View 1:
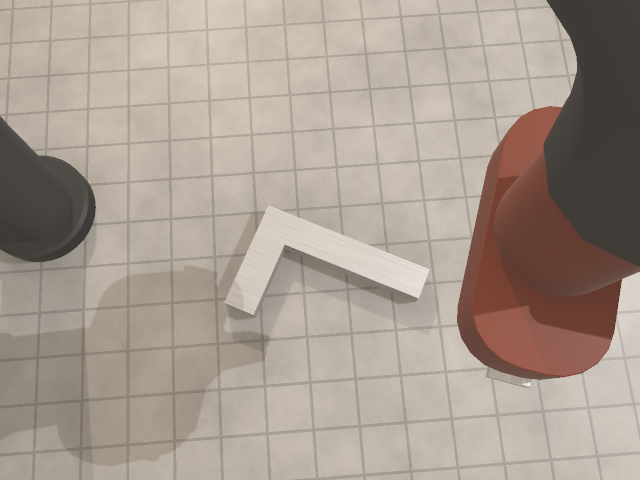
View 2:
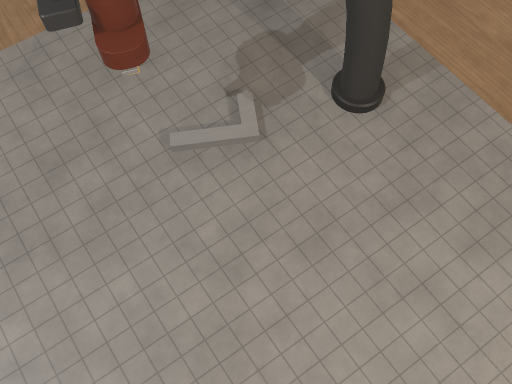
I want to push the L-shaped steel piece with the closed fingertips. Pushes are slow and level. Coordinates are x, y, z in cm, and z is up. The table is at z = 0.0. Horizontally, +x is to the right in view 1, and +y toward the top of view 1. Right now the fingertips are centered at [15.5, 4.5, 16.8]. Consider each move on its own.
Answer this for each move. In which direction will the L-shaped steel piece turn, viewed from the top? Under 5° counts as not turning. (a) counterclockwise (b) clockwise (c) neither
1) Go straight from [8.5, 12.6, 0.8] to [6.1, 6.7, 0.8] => b
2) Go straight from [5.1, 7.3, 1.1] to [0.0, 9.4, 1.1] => b
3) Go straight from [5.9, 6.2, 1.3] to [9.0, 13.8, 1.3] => a
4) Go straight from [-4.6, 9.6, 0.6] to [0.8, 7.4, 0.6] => a
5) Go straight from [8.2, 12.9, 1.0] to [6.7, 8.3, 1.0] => b
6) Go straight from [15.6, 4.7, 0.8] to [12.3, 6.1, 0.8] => c
